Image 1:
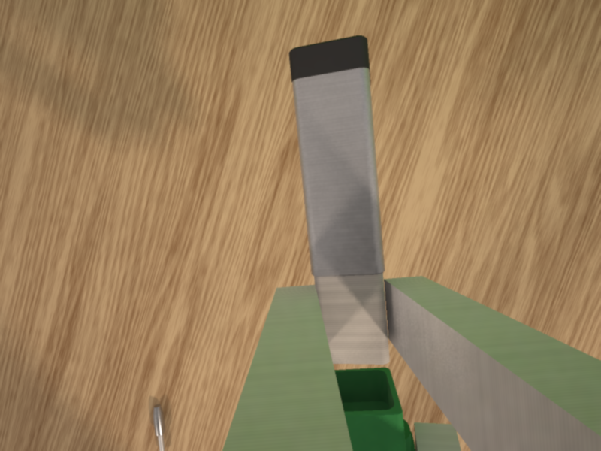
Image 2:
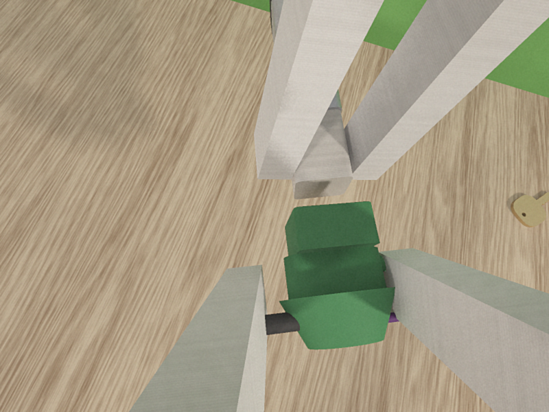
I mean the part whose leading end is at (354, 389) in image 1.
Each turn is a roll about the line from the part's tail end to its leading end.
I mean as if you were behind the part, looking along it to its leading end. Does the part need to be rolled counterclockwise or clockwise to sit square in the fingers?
Counterclockwise

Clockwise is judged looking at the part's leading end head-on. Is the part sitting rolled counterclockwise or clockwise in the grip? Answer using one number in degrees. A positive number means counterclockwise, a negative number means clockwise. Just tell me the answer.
+7

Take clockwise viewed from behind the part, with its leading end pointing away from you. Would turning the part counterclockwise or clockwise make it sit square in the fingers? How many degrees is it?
7° counterclockwise

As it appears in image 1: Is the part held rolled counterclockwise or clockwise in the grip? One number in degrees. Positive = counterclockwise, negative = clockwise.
+7
